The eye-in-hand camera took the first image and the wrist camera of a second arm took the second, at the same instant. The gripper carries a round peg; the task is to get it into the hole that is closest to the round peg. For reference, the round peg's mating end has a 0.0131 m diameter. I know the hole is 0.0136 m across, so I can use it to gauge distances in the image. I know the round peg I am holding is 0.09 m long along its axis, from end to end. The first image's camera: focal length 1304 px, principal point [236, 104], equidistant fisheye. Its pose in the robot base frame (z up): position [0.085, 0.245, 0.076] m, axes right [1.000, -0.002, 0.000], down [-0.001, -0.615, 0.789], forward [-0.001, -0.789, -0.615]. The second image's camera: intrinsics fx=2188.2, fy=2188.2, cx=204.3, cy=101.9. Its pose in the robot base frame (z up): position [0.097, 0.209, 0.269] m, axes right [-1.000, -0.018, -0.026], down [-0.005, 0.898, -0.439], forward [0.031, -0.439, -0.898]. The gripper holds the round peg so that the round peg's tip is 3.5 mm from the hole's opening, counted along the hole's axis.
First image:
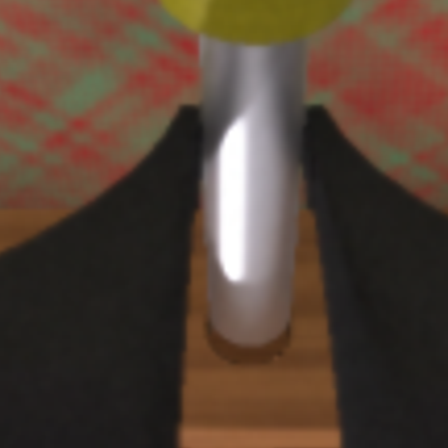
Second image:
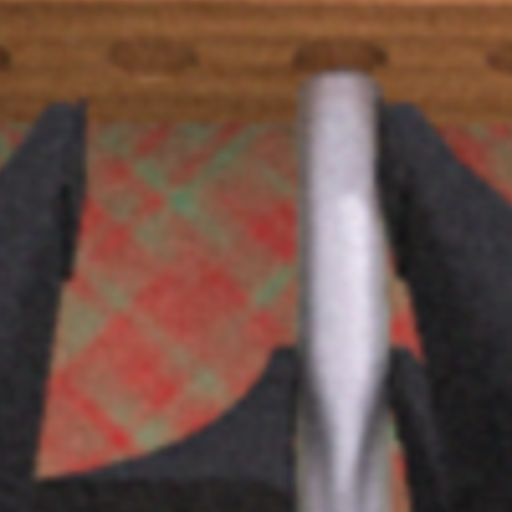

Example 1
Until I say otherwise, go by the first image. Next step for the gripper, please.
It's lined up and straight, so guide it straight in.
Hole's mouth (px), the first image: [249, 325]
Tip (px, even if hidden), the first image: [249, 315]
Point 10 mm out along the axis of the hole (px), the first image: [249, 294]
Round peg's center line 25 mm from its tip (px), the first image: [251, 230]
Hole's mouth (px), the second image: [339, 60]
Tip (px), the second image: [340, 81]
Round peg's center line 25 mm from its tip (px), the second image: [341, 235]
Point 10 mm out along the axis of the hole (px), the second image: [340, 120]
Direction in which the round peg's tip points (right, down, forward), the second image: [0.02, -0.90, 0.44]
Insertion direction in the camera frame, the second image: [0.02, -0.90, 0.44]
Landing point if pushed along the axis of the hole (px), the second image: [339, 60]
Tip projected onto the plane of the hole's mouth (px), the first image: [249, 325]
